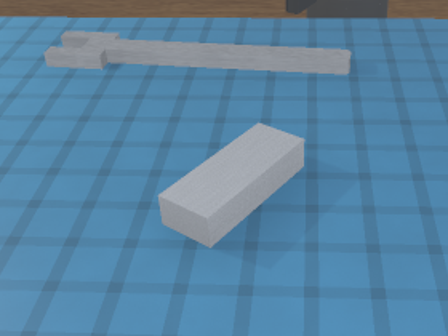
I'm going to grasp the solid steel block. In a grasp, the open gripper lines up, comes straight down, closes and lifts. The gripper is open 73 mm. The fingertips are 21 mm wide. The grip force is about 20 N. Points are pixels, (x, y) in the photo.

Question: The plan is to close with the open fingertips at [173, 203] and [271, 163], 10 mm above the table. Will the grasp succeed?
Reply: No.
